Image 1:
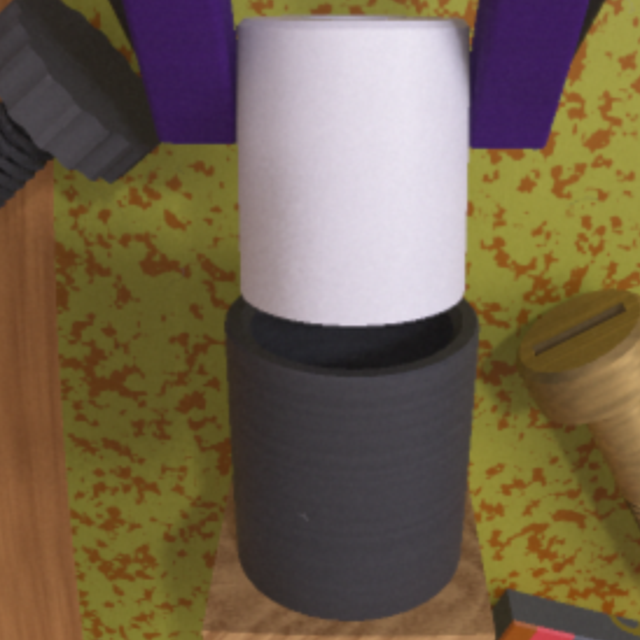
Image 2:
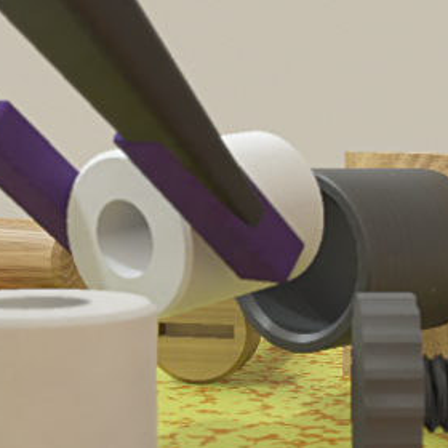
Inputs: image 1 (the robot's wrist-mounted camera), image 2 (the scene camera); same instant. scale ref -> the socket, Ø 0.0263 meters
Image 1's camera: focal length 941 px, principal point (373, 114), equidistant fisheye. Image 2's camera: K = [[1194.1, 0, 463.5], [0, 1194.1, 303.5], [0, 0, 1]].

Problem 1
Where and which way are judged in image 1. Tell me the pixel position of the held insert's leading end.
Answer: (352, 287)

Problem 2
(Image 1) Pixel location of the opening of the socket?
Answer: (352, 315)

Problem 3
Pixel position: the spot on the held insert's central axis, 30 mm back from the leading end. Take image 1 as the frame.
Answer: (353, 28)

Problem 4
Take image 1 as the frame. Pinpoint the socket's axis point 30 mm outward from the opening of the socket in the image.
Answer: (355, 89)

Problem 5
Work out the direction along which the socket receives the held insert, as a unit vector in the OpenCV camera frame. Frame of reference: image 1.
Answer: [-0.02, 0.97, 0.24]

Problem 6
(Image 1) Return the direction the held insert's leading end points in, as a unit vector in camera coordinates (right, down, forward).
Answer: [-0.01, 0.99, 0.13]

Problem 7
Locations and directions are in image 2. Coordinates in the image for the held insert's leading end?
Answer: (262, 208)

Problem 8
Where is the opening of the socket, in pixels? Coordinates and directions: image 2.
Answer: (294, 261)

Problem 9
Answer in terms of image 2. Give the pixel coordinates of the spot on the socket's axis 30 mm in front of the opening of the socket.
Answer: (169, 274)

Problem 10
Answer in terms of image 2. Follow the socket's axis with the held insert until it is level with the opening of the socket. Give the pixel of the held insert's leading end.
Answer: (295, 207)

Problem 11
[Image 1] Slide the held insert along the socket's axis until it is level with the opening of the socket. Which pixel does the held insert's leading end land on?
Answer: (351, 350)

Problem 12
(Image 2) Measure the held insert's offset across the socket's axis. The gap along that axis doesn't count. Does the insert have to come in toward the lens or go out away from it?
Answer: out

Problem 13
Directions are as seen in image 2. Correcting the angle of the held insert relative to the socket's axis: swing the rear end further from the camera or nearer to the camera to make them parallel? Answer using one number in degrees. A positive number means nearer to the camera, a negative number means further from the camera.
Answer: 0

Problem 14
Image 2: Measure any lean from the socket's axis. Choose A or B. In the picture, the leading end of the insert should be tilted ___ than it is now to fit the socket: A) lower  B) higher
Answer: A
